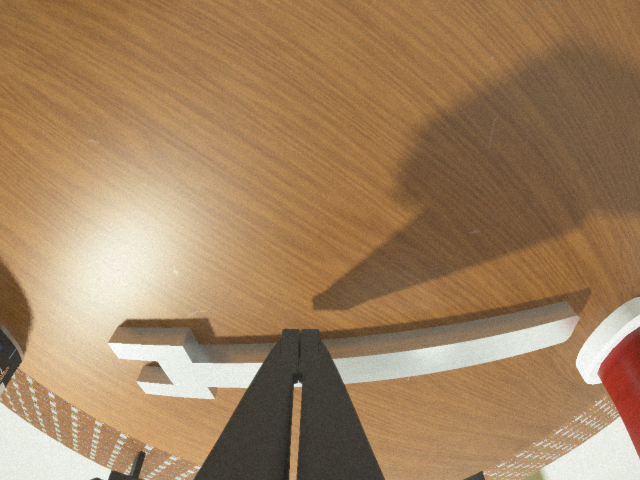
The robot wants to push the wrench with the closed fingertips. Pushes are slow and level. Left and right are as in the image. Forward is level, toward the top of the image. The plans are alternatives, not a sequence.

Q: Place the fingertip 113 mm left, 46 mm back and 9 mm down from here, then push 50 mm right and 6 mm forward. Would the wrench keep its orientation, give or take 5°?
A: Yes.

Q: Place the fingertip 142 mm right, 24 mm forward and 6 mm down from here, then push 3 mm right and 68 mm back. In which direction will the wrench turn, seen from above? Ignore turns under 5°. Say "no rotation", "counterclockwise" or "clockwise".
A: clockwise

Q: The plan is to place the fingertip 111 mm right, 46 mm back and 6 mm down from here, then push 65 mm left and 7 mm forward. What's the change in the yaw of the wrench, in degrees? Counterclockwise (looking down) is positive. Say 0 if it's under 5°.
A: 0

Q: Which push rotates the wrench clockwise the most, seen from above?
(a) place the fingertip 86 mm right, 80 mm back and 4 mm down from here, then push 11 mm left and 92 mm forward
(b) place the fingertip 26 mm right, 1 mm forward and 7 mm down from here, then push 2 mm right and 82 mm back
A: (b)

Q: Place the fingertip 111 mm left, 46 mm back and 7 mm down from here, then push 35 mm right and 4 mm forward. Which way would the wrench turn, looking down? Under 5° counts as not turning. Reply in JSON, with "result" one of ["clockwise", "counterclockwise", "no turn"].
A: {"result": "no turn"}

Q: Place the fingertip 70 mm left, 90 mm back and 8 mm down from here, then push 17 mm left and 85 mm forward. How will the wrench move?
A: It slides, and turns clockwise by about 25° (seen from above).
